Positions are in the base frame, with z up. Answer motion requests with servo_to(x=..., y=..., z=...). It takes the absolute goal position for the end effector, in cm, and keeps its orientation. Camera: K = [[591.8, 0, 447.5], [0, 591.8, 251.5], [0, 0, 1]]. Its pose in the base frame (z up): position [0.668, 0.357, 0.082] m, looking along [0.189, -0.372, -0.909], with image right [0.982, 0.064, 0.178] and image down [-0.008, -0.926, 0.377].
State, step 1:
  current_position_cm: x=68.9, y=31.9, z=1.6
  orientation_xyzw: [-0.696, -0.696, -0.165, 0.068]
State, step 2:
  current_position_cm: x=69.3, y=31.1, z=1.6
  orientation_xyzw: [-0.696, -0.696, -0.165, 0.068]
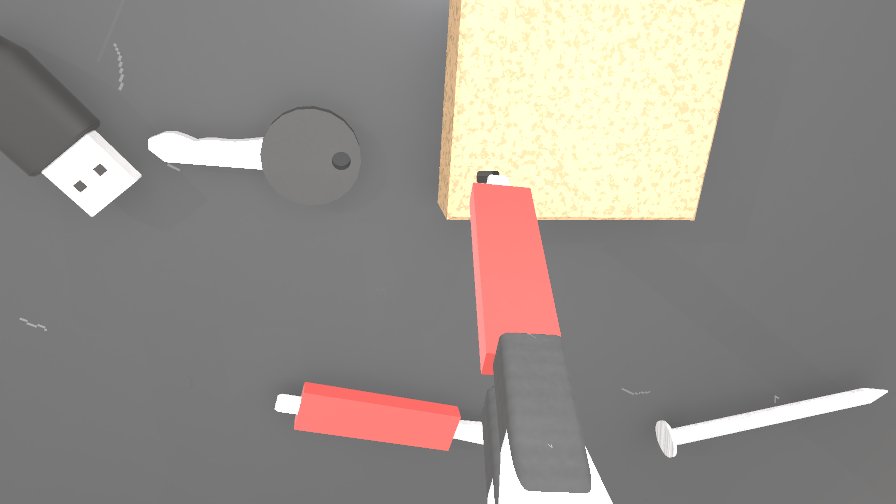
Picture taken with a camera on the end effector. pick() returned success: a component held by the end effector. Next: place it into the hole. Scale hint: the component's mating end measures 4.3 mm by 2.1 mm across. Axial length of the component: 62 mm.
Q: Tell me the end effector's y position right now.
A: 31.1 cm
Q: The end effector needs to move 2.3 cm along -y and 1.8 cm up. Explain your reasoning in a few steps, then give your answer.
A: Now at x=69.3, y=31.1, z=1.6
Move by x=0.0, y=-2.3, z=1.8
x: 69.3 + 0.0 = 69.3
y: 31.1 - 2.3 = 28.8
z: 1.6 + 1.8 = 3.4
Answer: servo_to(x=69.3, y=28.8, z=3.4)
